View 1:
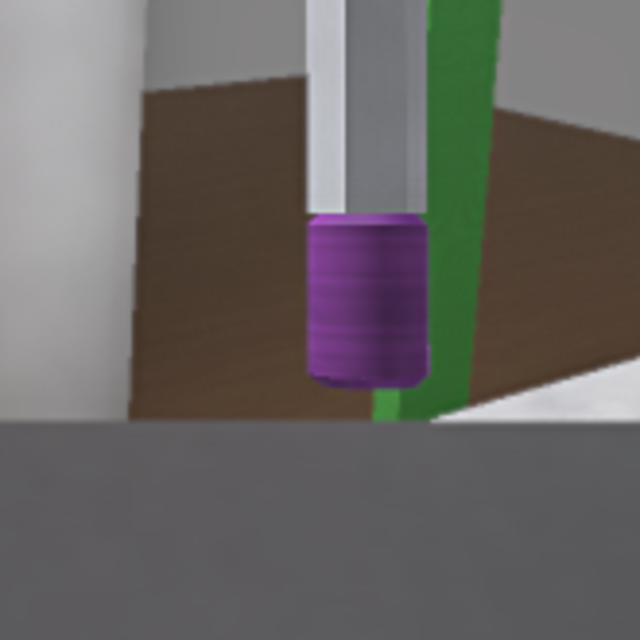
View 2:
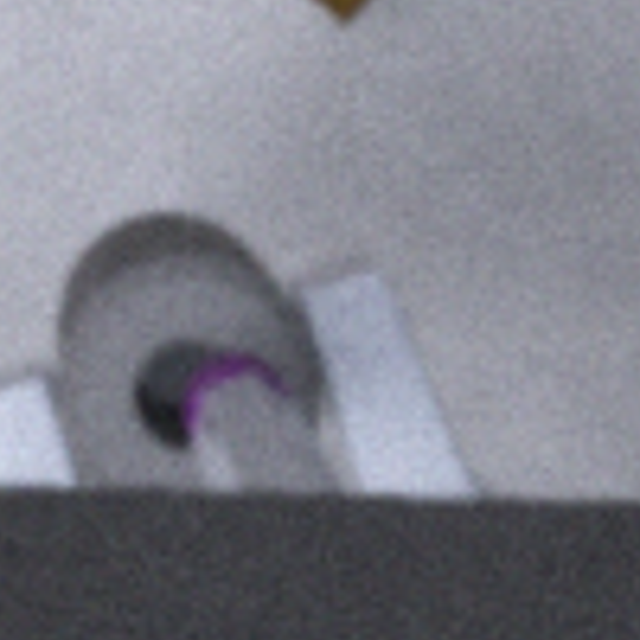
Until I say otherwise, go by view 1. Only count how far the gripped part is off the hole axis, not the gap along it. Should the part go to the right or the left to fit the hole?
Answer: It should go to the left.
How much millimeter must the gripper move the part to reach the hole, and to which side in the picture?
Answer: 4.3 mm to the left
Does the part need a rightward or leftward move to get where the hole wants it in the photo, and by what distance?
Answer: Leftward, 4.3 mm
